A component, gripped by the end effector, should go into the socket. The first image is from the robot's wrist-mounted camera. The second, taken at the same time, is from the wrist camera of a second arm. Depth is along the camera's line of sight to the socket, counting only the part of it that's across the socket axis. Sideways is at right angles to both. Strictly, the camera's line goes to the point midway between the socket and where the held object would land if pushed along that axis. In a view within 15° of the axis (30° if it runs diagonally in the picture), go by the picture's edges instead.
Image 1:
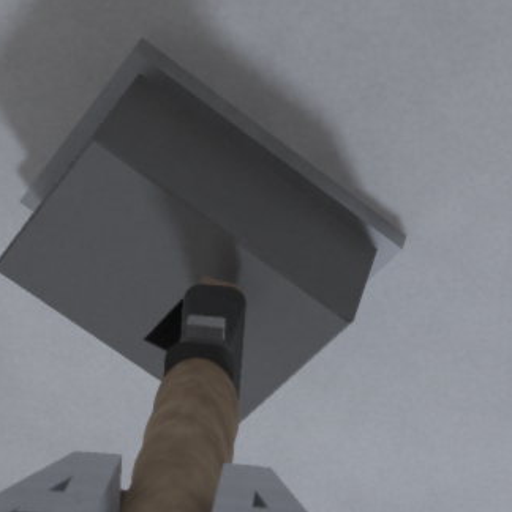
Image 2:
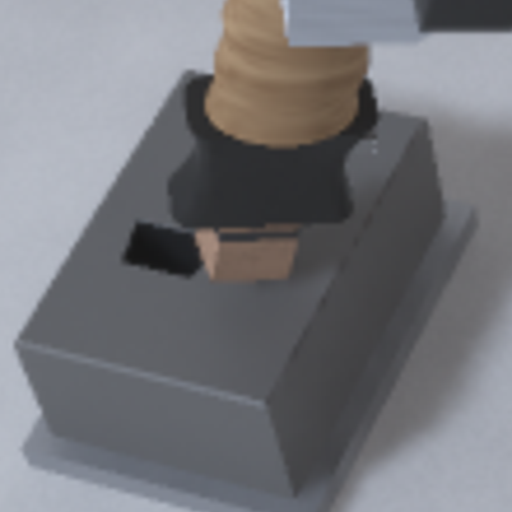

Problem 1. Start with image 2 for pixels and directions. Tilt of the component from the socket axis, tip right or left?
left

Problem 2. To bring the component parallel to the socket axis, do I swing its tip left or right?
right

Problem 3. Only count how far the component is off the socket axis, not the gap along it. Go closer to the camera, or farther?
Farther.

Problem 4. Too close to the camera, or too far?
Too close.

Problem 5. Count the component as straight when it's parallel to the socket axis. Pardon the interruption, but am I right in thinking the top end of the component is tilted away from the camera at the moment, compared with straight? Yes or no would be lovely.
No

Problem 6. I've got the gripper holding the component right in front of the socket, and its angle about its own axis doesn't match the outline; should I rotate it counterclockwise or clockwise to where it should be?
Rotate it 33° clockwise.

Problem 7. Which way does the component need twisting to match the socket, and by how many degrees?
Clockwise, 33°

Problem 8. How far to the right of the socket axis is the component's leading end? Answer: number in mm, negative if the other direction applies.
7.4
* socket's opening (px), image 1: [179, 331]
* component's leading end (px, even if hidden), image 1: [221, 311]
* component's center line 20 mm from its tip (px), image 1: [203, 386]
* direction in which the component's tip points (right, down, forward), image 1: [-0.02, -0.34, 0.94]
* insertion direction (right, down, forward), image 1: [0.20, -0.57, 0.80]
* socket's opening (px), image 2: [168, 249]
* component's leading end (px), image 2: [246, 259]
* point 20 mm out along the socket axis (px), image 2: [125, 118]
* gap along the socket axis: 3.3 mm
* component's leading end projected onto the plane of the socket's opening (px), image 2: [252, 280]
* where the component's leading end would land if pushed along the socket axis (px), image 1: [229, 295]
